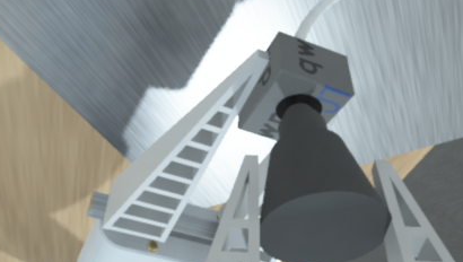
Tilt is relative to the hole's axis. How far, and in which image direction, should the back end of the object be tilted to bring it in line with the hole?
5° to the left
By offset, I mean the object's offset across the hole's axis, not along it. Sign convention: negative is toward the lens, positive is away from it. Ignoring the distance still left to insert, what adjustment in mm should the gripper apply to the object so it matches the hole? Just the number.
2.2
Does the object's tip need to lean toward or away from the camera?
It needs to lean toward the camera.
